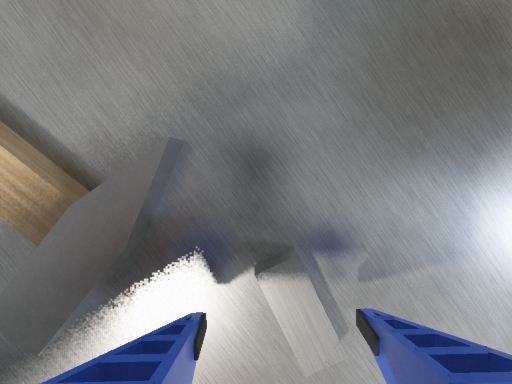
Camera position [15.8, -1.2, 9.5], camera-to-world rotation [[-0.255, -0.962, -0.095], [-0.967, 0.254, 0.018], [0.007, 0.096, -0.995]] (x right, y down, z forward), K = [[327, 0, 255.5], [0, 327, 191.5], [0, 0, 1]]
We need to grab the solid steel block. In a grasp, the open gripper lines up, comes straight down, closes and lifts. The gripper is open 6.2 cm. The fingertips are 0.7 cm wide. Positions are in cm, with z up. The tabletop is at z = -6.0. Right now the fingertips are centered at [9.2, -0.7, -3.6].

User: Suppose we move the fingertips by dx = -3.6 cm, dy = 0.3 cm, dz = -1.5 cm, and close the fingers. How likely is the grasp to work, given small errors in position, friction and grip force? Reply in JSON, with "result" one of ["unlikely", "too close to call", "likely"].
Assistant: {"result": "unlikely"}
